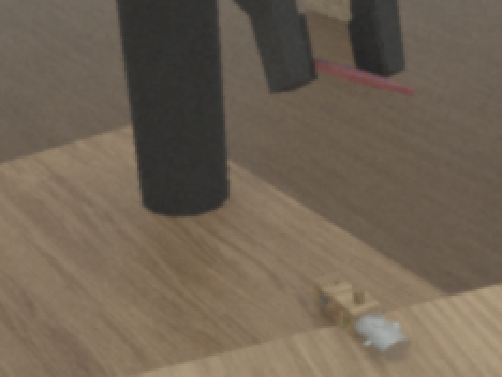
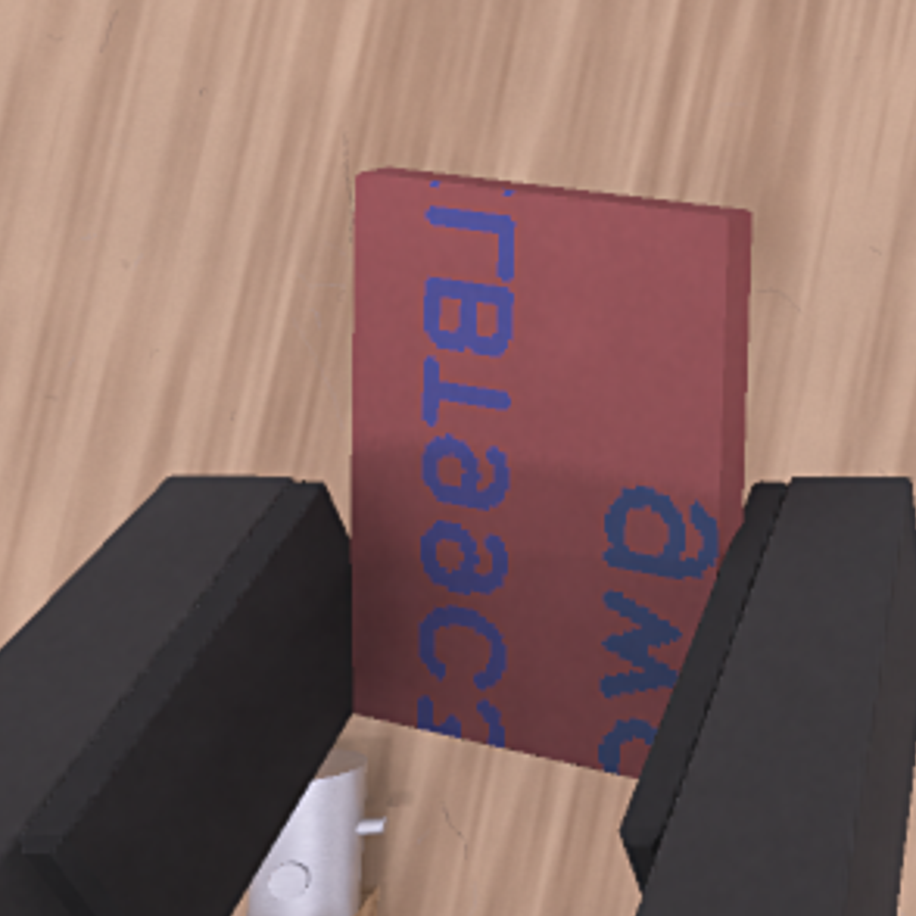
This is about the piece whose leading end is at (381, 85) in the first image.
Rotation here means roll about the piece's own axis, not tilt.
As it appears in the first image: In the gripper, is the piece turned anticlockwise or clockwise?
clockwise
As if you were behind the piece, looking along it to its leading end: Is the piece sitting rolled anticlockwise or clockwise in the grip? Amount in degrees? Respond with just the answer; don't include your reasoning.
16 degrees anticlockwise
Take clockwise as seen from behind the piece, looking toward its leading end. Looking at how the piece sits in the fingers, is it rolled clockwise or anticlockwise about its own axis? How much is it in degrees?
16 degrees anticlockwise
